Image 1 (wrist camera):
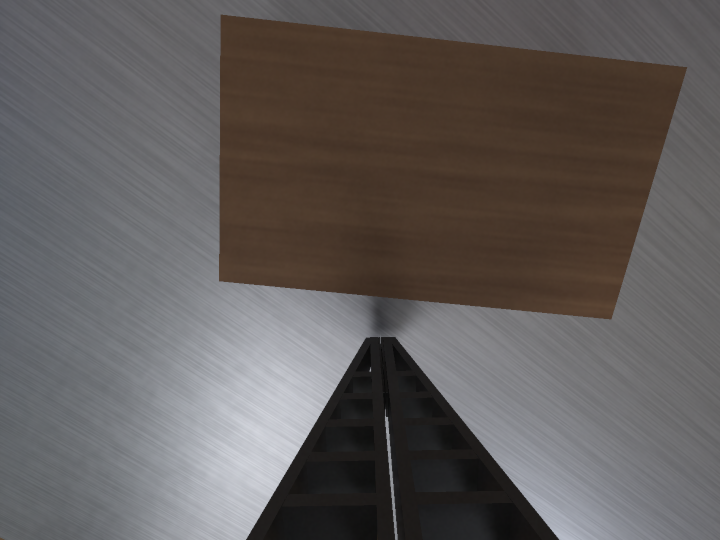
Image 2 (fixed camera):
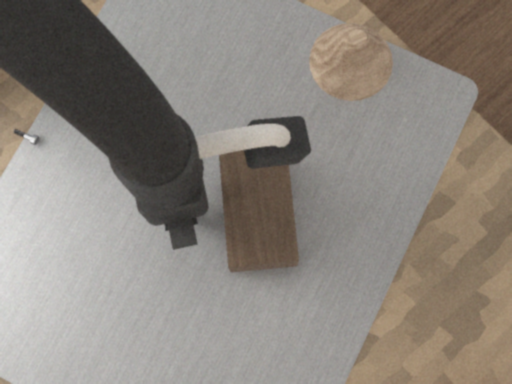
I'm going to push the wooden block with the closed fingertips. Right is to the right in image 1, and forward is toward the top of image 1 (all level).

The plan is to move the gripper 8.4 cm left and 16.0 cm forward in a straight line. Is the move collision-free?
No
